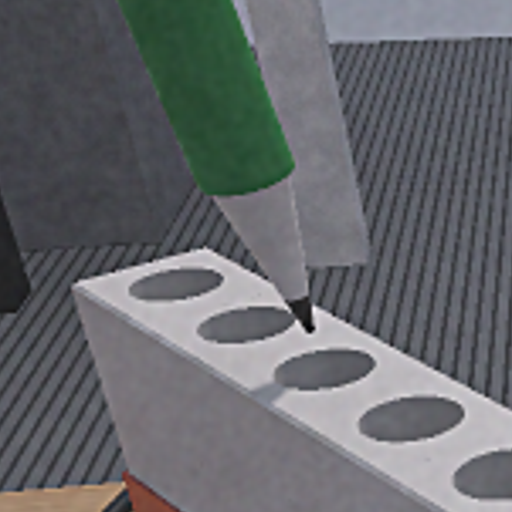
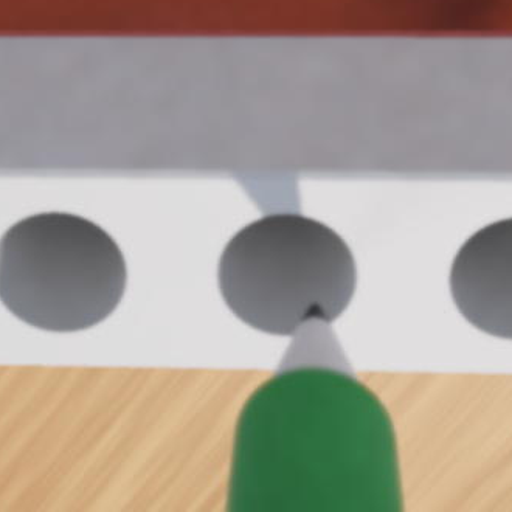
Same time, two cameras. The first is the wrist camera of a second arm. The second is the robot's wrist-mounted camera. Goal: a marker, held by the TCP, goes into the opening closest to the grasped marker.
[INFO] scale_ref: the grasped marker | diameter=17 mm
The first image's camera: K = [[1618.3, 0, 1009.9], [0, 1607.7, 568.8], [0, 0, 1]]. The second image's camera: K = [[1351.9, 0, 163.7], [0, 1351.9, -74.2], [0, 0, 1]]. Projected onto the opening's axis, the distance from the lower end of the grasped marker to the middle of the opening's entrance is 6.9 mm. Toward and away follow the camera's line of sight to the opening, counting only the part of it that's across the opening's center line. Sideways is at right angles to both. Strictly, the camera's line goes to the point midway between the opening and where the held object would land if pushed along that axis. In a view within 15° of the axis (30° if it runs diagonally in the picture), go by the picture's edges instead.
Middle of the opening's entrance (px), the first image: (324, 369)
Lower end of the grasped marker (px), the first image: (310, 330)
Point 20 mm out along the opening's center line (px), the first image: (302, 272)
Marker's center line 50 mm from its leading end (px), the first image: (211, 88)
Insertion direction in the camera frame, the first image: [-0.02, 0.84, 0.54]
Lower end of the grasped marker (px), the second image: (315, 309)
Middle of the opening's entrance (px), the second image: (286, 276)
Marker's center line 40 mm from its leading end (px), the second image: (314, 476)
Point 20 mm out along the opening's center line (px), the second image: (290, 367)
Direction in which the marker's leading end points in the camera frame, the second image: [0.11, -0.14, 0.98]
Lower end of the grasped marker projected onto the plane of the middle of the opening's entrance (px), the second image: (313, 280)
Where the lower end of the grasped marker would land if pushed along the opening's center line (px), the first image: (318, 362)
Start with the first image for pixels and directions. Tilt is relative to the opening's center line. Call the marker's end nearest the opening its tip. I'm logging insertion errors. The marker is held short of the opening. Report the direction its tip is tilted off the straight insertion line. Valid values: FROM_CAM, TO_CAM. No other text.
FROM_CAM
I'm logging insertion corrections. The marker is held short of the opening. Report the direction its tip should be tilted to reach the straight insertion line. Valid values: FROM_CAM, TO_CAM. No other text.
TO_CAM
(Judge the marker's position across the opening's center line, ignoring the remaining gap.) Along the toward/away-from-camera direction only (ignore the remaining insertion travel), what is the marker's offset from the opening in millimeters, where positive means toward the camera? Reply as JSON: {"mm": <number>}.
{"mm": -3}
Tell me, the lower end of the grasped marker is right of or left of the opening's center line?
Left
